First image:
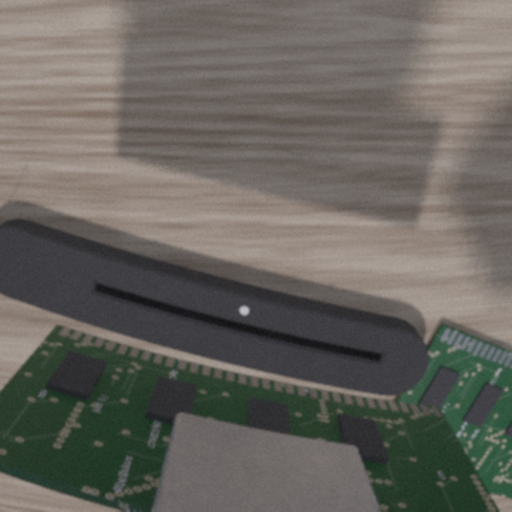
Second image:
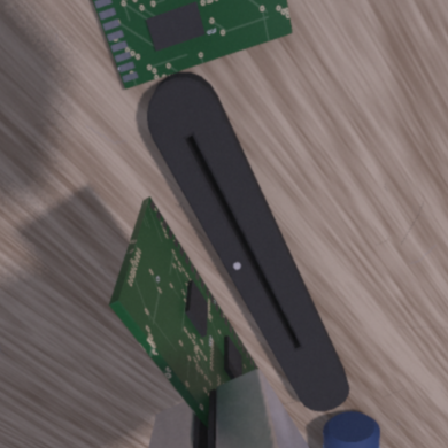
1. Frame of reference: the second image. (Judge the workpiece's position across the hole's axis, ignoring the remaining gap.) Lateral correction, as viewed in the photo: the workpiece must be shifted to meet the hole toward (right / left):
Right
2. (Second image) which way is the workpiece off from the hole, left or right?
left
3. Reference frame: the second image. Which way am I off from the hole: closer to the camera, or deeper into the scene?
Deeper into the scene.
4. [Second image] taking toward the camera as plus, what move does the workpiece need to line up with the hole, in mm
+1.0 mm
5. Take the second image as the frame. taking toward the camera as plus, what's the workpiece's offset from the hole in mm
-1.0 mm
